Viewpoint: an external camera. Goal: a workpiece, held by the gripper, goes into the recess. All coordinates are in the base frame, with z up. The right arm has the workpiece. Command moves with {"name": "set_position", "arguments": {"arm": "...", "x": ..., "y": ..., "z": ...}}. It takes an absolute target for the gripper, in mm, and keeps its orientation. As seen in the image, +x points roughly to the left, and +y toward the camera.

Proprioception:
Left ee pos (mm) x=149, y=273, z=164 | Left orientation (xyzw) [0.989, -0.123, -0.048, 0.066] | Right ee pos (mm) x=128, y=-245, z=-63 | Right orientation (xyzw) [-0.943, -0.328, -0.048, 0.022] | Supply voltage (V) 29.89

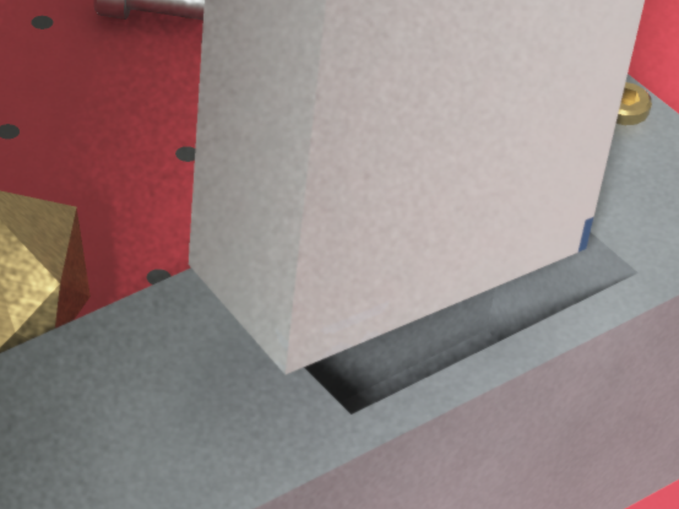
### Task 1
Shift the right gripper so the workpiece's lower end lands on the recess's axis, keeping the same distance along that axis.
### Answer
{"name": "set_position", "arguments": {"arm": "right", "x": 121, "y": -251, "z": -63}}
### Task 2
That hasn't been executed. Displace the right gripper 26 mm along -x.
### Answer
{"name": "set_position", "arguments": {"arm": "right", "x": 102, "y": -245, "z": -63}}
